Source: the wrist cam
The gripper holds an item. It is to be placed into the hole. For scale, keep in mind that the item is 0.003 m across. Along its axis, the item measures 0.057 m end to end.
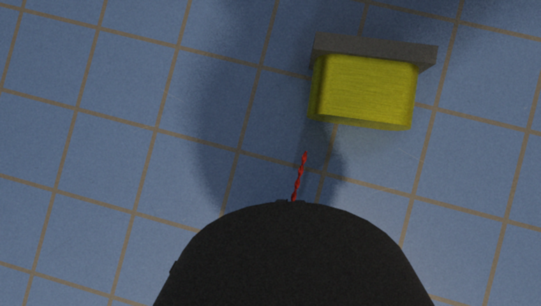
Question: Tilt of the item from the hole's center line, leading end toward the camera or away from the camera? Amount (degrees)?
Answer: 0°

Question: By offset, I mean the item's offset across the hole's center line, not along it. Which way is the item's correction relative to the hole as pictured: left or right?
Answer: Right

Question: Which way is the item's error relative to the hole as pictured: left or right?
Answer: Left

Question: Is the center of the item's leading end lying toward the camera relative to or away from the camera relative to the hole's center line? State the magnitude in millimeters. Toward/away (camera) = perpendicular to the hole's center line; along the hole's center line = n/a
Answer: Hard to tell from this view: probably between 2.0 mm toward and 11.0 mm away. I'd look again from closer, or from another side.
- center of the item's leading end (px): (306, 151)
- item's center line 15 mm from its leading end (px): (299, 176)
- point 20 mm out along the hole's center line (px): (317, 151)
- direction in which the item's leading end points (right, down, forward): [0.26, -0.96, -0.01]
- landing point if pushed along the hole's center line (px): (311, 115)
